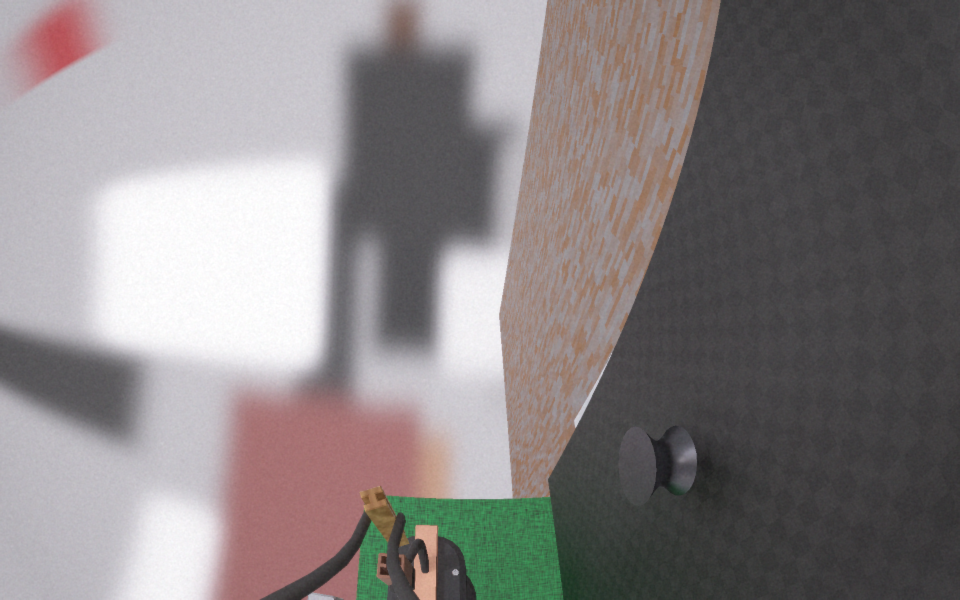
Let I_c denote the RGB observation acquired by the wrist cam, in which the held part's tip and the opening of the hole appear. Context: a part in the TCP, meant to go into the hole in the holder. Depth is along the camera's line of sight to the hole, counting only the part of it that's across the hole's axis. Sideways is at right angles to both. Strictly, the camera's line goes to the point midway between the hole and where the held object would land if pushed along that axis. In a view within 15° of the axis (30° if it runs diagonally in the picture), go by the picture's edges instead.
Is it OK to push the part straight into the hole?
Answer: No. Roll the part 23 deg clockwise, as seen from its tail end. Move the part 9.6 mm left and 7.8 mm closer to the camera. Then push it straight in.
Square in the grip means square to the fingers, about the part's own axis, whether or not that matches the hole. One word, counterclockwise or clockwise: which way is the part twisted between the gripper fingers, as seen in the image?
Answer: counterclockwise
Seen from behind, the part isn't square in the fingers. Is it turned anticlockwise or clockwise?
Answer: anticlockwise
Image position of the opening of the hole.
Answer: (390, 565)
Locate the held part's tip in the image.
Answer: (398, 538)
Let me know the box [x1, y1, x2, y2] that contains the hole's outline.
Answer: [380, 555, 401, 576]
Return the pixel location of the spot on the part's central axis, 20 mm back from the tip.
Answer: (388, 524)
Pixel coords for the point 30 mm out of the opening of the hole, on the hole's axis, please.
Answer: (373, 547)
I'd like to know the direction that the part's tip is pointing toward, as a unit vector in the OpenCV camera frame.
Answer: [-0.01, 0.79, 0.62]
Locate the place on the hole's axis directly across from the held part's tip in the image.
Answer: (390, 565)
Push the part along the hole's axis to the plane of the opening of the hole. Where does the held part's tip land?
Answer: (398, 538)
